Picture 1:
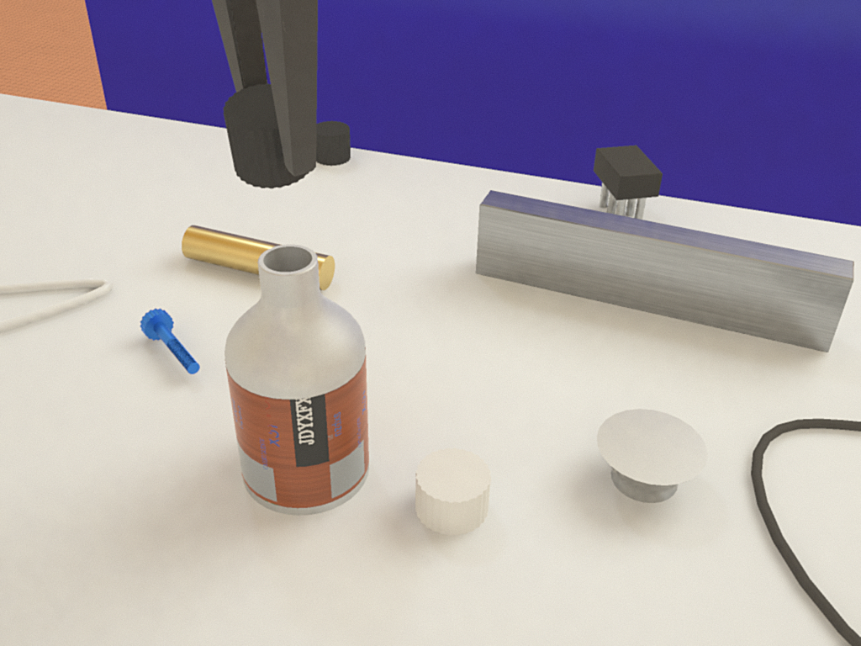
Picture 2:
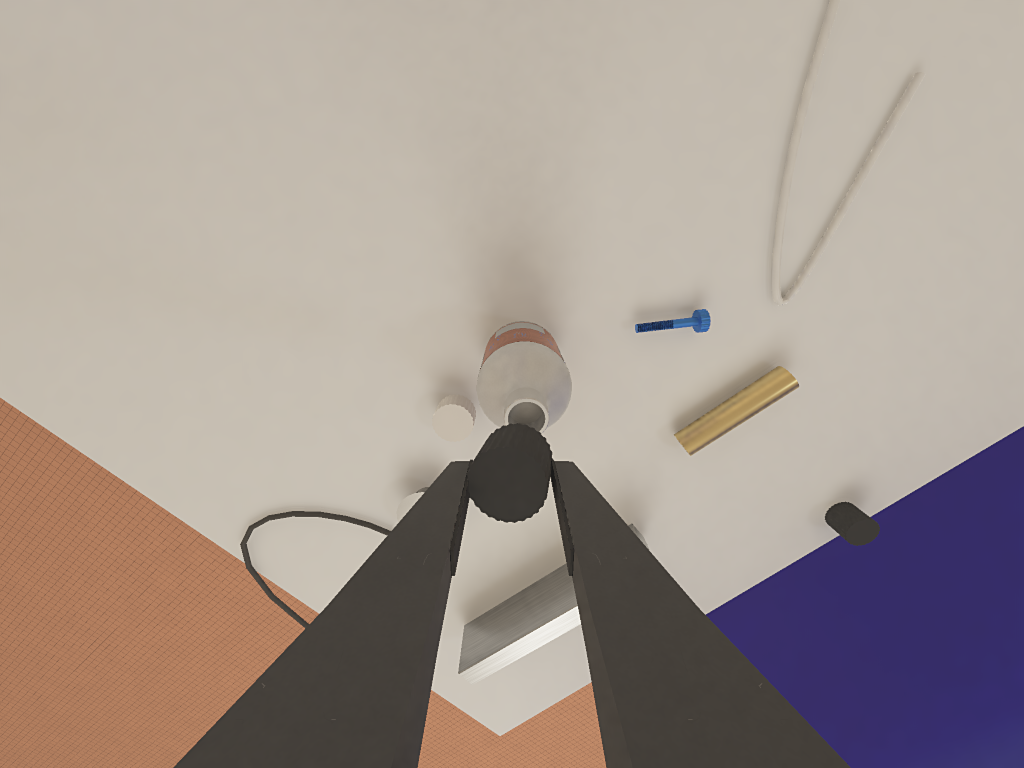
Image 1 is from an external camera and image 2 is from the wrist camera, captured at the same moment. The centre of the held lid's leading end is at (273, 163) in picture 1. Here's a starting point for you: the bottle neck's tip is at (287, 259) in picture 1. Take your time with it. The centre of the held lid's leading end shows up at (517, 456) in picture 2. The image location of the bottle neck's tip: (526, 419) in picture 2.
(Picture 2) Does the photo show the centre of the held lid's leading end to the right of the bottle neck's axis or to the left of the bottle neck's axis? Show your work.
Leading end at (517, 456), bottle neck at (526, 419)
Gap along the axis ≈ 37.3 mm
Pushed straight on, it lands at (516, 412)
Its miss has a component of 9.7 px to the left
Scale that way ≈ 2.32 px/mm
Offset = 9.7 / 2.32 = 4.2 mm
Answer: Left
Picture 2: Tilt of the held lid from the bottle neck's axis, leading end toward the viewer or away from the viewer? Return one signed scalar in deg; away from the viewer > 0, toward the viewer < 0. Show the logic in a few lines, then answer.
Leading end at (517, 456)
20 mm back along its center line: (506, 485)
If it were straight, that would be at (518, 492)
The difference has a component of 7.1 px toward the viewer
At about 2.96 px/mm, that's 7.1 / 2.96 = 2.4 mm
Its rear end leans asin(2.4 / 20) = 7° that way, so its leading end points away from the viewer
Answer: 7
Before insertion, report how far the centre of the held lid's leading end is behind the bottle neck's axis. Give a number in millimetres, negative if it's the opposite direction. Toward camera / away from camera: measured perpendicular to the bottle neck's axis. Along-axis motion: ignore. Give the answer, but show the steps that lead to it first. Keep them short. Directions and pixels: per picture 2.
Picture 2: leading end at (517, 456), bottle neck at (526, 419)
Picture 1: leading end at (273, 163), bottle neck at (287, 259)
Let g be the gap along the axis, d the offset away from picture 2's camera, and s the offset to the right in picture 2
s ≈ -4.2 mm
In picture 2 it looks 12.4 mm out along the axis: 0.42 g + 0.91 d + 0.03 s = 12.4
In picture 1 it looks 29.0 mm out along the axis: 0.85 g + 0.2 d + 0.48 s = 29.0
Solving: g = 37.3 mm, d = -3.5 mm
Answer: -3.5
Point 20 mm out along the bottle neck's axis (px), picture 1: (283, 205)
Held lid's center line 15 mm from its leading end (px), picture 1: (267, 122)
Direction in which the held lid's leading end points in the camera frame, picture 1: [0.00, 0.68, 0.74]
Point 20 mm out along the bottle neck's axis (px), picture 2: (528, 441)
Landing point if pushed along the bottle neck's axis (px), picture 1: (283, 267)
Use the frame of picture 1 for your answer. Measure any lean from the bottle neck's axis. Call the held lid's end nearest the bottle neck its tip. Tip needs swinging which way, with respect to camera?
Toward the camera.
